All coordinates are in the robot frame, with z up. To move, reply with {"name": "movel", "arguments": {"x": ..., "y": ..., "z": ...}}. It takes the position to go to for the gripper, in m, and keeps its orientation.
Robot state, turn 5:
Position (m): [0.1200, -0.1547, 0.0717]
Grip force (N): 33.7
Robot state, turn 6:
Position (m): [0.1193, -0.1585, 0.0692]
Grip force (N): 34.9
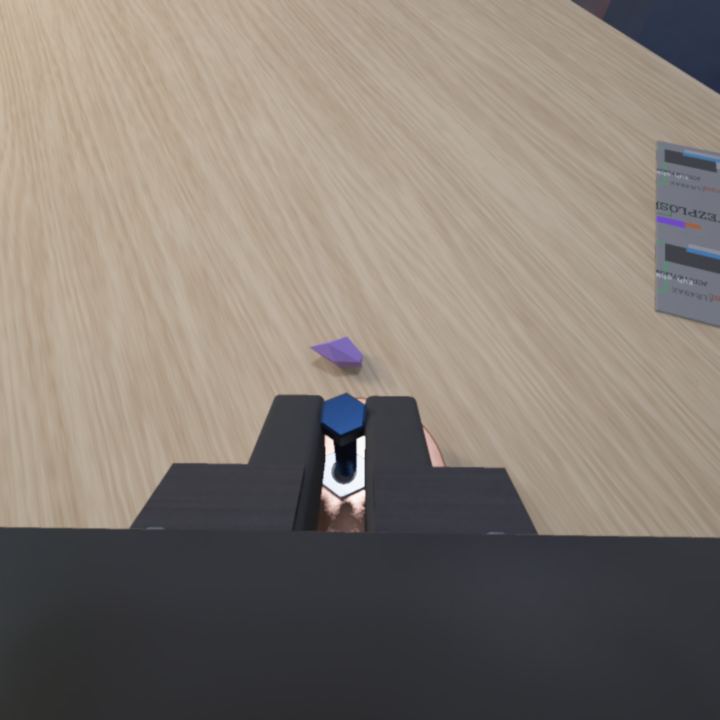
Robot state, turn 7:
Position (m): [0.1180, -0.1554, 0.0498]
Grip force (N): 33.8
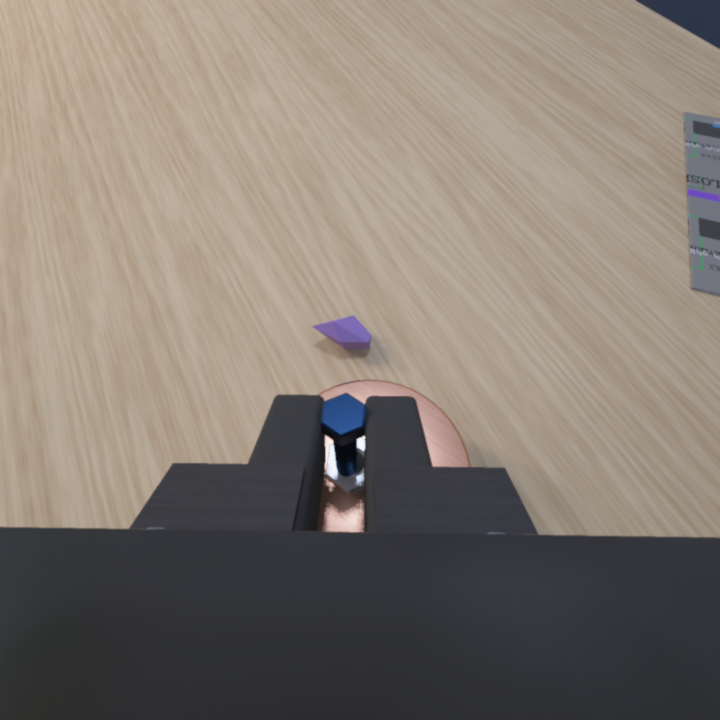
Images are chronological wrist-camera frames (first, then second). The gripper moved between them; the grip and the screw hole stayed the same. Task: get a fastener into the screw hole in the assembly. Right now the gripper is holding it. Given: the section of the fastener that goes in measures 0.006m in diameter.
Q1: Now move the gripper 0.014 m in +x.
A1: {"name": "movel", "arguments": {"x": 0.1320, "y": -0.1554, "z": 0.0498}}
